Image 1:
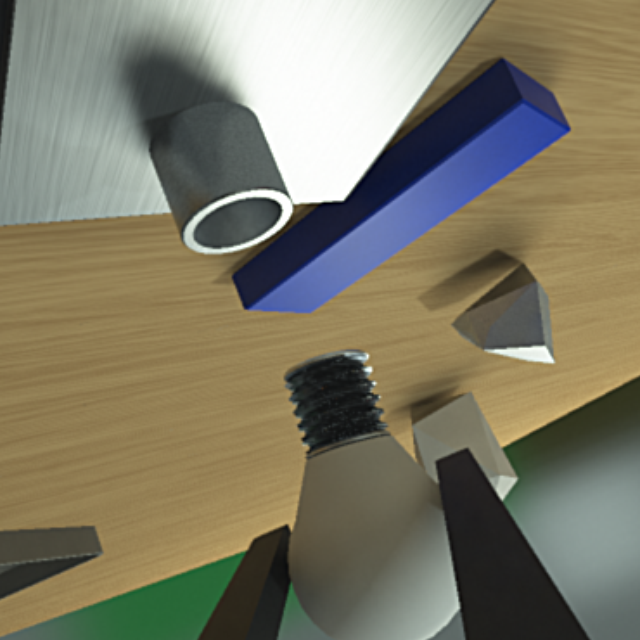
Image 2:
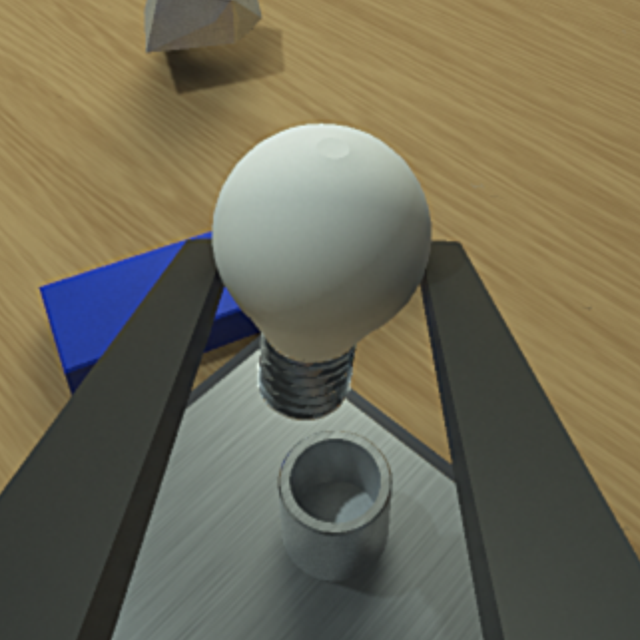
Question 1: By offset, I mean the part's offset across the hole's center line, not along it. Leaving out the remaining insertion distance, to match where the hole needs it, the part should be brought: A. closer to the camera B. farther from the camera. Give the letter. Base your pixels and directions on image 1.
B
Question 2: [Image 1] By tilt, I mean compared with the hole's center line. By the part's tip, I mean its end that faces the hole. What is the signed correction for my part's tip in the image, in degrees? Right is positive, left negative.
-5°
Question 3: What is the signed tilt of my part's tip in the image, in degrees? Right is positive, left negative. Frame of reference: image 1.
5°
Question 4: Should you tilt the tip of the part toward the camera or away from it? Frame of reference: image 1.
away
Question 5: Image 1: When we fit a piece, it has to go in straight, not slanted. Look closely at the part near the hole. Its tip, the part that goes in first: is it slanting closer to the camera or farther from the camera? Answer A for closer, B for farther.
A
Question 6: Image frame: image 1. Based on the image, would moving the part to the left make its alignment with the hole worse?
No
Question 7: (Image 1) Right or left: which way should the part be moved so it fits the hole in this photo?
left
